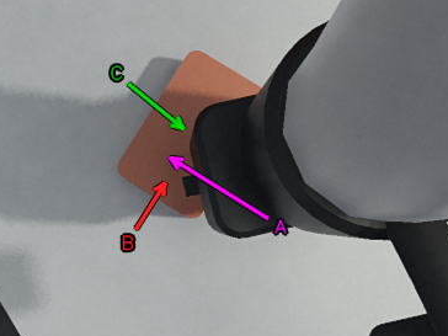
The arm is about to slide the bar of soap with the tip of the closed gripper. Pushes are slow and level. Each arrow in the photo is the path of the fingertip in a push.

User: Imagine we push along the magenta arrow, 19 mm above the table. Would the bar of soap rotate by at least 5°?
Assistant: Yes.
